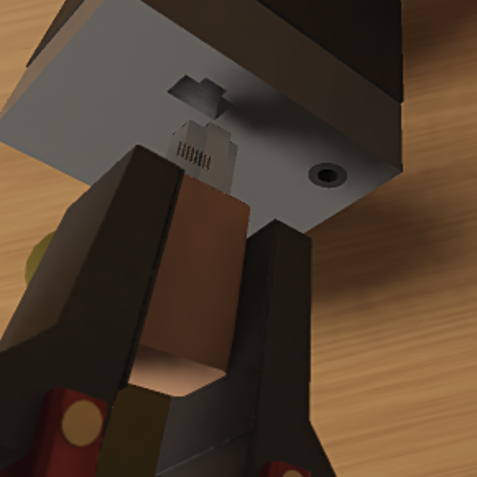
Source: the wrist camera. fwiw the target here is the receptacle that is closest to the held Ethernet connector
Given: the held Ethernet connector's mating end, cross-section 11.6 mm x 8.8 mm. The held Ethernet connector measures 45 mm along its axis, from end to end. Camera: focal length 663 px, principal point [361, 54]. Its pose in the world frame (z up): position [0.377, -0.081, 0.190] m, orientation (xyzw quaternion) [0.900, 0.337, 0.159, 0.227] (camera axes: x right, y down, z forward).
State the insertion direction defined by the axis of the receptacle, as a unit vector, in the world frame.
[0.00, 0.23, -0.97]
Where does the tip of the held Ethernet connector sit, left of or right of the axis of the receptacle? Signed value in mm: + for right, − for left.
+3.2
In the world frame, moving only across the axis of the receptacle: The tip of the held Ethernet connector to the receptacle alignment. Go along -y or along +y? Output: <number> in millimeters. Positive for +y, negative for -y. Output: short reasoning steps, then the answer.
Move right ≈ -3.2 mm, along [0.91, 0.40, 0.10]
Move farther from the camera ≈ -3.6 mm, along [0.41, -0.89, -0.21]
y: -3.2 × 0.4 + -3.6 × -0.89 = 1.9 mm
=> +1.9
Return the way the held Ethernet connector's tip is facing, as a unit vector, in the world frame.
[-0.05, 0.23, -0.97]
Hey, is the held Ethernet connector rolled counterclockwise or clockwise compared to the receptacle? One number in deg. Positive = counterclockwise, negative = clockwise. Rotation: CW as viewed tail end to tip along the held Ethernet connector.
0
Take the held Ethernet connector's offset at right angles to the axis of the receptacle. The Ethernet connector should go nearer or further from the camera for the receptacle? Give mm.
Nearer, 3.6 mm.
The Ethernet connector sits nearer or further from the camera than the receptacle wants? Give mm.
Further, 3.6 mm.
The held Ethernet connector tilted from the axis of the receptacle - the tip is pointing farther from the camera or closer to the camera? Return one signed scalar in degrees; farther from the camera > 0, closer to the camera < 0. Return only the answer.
-1
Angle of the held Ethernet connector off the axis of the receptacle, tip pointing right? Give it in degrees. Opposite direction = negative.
-3
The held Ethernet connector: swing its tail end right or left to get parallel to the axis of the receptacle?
Left
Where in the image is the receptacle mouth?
[200, 98]
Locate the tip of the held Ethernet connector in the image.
[205, 139]
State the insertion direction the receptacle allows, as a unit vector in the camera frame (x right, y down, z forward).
[0.03, -0.66, 0.75]
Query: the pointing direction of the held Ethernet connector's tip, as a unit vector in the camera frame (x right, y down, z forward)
[-0.01, -0.69, 0.73]
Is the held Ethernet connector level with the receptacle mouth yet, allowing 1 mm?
No
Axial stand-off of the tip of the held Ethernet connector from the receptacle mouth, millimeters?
7.2 mm
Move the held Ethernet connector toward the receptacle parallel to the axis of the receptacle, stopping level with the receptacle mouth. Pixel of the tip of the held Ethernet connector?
[212, 113]
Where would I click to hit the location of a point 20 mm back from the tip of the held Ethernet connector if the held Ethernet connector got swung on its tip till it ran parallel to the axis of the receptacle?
[182, 223]
